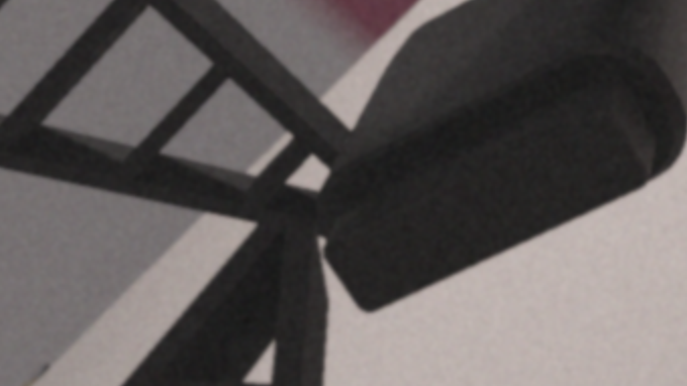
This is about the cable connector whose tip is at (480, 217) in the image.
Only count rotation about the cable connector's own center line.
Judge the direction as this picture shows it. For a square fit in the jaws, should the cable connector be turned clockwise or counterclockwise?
counterclockwise

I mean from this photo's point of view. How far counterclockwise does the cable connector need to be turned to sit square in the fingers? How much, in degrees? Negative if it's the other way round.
15

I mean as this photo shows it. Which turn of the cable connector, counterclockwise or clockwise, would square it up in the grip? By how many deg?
counterclockwise, 15 degrees

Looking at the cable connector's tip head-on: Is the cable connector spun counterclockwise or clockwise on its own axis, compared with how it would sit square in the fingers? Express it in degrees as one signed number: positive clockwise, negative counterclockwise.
15
